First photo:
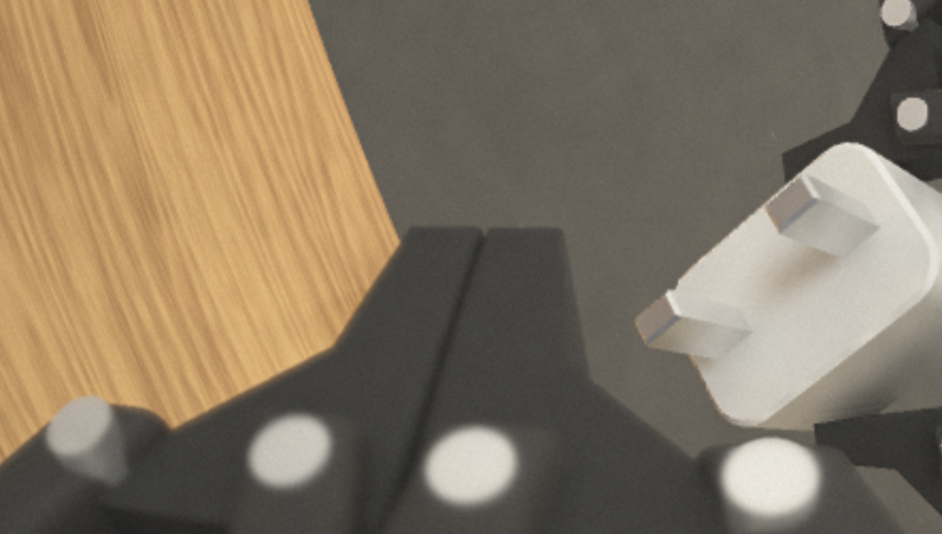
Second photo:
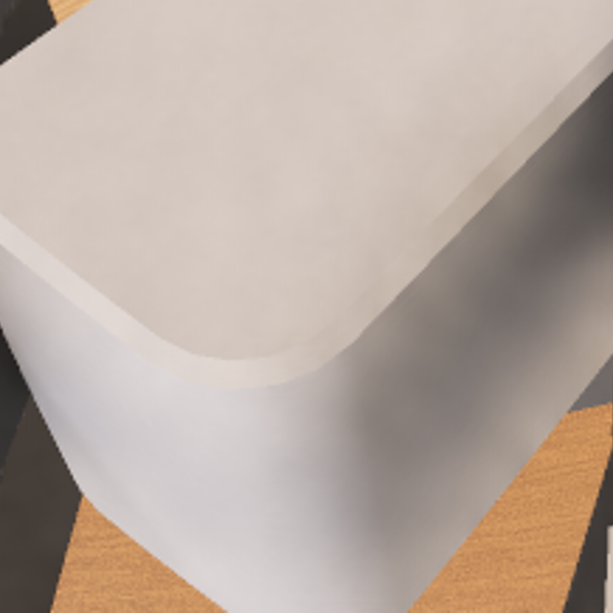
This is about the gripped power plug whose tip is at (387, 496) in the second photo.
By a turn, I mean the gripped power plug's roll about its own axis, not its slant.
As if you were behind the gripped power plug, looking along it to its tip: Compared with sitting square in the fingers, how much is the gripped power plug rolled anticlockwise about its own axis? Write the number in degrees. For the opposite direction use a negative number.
-28
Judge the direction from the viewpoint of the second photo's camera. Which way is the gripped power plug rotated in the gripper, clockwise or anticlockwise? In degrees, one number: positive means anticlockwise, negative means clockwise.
-28
